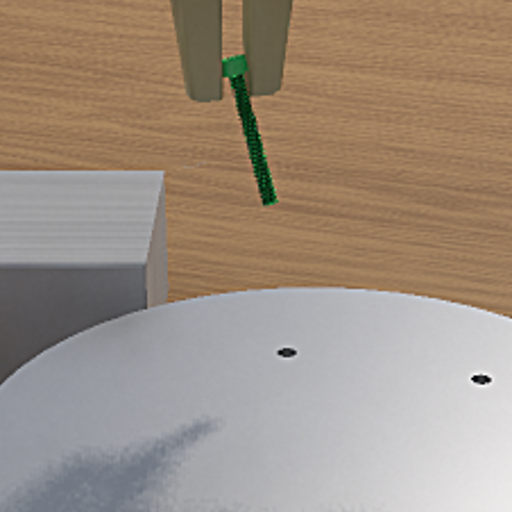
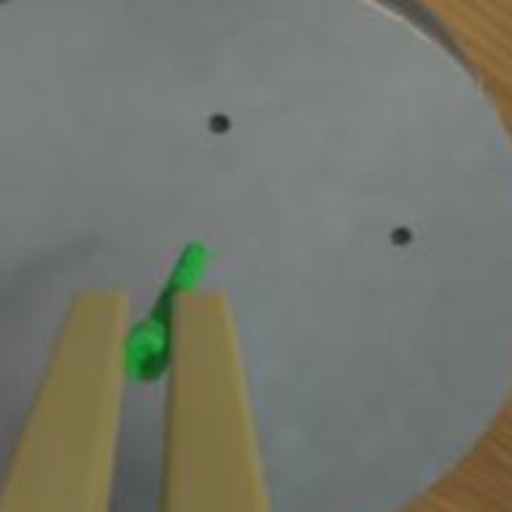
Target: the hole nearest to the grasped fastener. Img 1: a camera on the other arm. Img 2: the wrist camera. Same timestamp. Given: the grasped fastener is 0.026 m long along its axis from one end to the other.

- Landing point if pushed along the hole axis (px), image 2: [201, 124]
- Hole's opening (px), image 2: [218, 124]
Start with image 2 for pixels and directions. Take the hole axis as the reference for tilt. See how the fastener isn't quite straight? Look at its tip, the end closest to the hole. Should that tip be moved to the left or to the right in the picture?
Left
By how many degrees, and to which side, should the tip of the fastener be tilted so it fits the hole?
10.4° to the left
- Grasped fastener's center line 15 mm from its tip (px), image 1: [247, 118]
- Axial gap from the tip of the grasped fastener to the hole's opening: 28.5 mm
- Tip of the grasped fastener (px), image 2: [196, 252]
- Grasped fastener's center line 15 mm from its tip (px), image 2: [168, 308]
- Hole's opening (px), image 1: [286, 352]
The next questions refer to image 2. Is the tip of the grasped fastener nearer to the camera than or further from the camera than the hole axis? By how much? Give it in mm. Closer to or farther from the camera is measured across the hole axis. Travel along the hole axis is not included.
0.2 mm further
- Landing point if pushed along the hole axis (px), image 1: [272, 355]
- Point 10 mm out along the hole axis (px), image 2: [218, 162]
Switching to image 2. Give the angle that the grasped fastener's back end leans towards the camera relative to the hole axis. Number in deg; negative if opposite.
16.2
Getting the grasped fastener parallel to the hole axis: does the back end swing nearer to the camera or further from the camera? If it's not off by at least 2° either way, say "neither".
Further
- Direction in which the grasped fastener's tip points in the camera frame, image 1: [0.26, 0.95, 0.15]
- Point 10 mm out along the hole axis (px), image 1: [286, 300]
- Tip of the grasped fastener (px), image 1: [270, 203]
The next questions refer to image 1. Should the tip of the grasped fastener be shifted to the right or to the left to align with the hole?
Right
